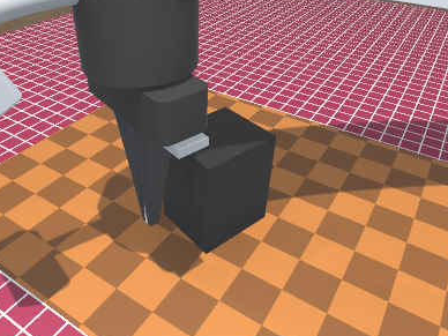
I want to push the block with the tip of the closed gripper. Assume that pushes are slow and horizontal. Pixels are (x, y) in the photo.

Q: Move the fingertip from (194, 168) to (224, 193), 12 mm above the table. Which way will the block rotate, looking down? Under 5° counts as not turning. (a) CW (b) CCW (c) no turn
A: a
